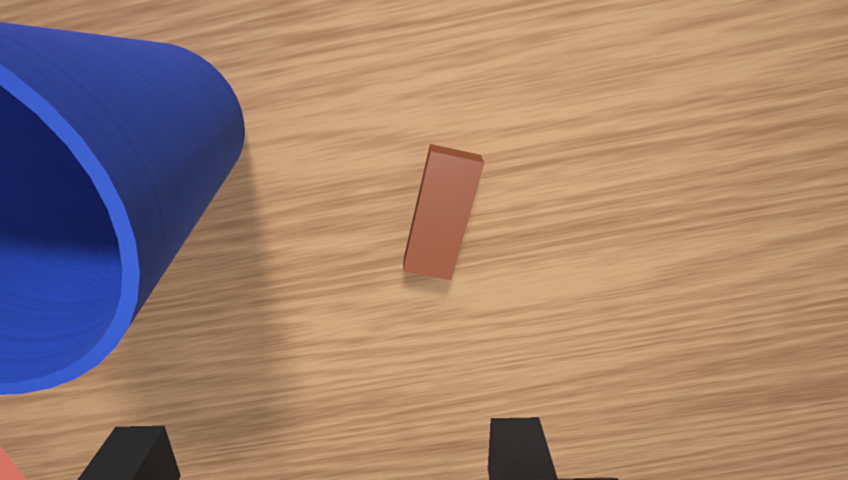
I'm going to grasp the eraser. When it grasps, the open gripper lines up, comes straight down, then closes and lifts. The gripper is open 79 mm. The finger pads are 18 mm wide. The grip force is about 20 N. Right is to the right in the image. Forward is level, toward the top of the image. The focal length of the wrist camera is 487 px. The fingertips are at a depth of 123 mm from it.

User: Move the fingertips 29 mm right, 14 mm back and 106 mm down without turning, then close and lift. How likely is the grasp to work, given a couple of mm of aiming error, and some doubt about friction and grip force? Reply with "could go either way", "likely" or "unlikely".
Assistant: could go either way

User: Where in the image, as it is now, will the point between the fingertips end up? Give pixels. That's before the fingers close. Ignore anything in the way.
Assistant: (433, 282)
